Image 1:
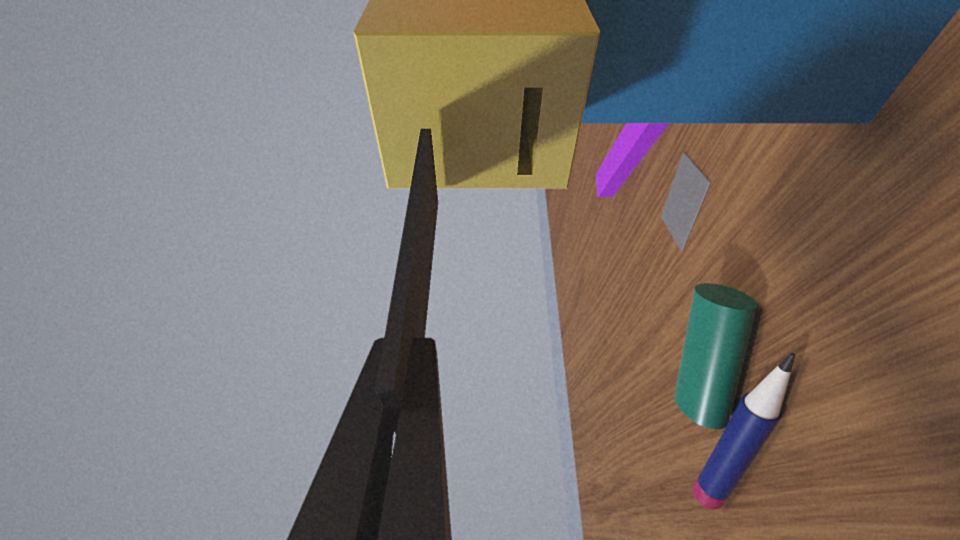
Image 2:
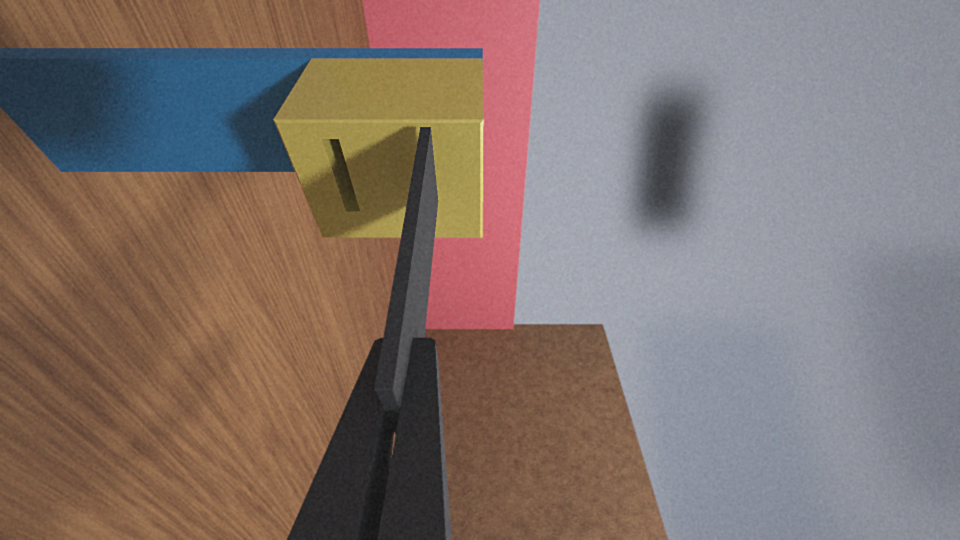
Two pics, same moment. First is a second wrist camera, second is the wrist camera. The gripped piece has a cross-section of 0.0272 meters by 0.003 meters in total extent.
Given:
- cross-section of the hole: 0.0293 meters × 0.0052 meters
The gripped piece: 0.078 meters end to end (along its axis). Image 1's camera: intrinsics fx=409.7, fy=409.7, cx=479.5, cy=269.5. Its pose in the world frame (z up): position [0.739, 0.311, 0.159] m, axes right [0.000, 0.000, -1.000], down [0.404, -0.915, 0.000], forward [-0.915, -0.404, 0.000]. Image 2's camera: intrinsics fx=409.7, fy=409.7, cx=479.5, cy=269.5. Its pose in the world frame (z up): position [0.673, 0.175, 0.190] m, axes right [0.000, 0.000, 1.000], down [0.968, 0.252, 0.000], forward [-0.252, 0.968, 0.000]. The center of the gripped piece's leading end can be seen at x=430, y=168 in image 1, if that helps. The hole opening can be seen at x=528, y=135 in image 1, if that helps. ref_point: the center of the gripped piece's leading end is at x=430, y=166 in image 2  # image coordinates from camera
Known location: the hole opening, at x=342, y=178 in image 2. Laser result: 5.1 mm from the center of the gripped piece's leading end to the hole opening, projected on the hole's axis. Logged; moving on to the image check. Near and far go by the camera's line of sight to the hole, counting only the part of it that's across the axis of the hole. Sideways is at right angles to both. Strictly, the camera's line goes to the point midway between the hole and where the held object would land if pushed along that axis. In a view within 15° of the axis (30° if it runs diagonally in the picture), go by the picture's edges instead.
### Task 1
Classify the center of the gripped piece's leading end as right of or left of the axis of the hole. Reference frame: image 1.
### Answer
Left
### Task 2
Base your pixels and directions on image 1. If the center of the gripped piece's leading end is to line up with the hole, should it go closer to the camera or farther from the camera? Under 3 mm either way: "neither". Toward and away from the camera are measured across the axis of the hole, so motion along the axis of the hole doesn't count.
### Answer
Closer
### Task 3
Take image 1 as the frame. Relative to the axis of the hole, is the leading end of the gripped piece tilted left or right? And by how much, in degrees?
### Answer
0 degrees
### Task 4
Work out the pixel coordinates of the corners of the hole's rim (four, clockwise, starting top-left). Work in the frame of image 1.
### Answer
x=524, y=87, x=543, y=87, x=532, y=175, x=517, y=175
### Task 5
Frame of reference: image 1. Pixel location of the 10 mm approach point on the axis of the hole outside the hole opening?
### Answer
x=531, y=154
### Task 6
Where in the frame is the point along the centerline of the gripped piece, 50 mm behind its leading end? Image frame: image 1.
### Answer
x=413, y=298
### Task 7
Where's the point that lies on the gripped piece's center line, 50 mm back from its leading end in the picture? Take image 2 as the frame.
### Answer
x=412, y=296
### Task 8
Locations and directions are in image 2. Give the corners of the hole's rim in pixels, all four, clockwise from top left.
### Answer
x=321, y=139, x=338, y=139, x=360, y=211, x=345, y=211
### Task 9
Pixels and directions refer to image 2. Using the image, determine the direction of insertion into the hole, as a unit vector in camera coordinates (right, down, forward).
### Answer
[0.00, -0.76, 0.65]
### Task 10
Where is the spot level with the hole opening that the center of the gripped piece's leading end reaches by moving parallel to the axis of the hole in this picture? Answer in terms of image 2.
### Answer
x=431, y=157
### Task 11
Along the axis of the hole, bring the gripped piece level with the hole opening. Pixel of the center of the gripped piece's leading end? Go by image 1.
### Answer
x=431, y=158
